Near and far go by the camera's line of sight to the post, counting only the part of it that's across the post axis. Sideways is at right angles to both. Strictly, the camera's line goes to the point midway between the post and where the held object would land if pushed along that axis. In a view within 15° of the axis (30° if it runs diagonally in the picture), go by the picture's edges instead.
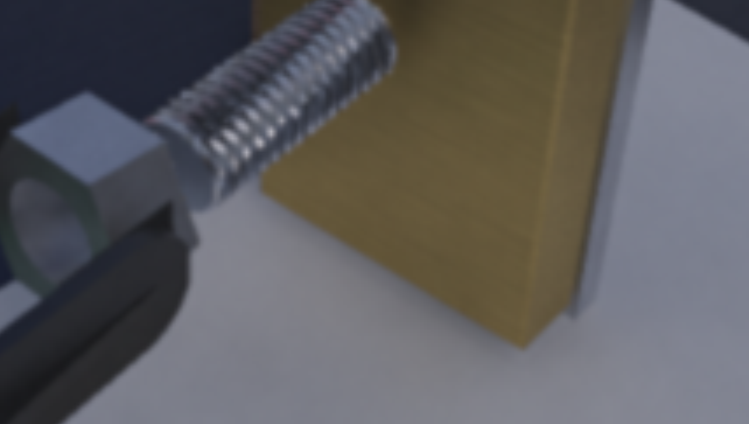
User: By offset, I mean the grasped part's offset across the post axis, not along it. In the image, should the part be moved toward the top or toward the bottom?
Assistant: Bottom

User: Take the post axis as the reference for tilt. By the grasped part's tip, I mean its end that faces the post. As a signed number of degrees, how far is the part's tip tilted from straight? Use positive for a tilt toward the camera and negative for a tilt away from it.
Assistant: -4°

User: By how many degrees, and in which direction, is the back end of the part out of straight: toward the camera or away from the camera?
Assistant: 4°, toward the camera

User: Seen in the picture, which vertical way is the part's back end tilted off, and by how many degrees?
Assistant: Up, 5°

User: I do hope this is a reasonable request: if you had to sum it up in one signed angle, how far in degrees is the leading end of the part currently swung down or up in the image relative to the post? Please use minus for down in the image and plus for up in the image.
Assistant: -5°

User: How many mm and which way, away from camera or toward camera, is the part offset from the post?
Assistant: 2.9 mm away from the camera.
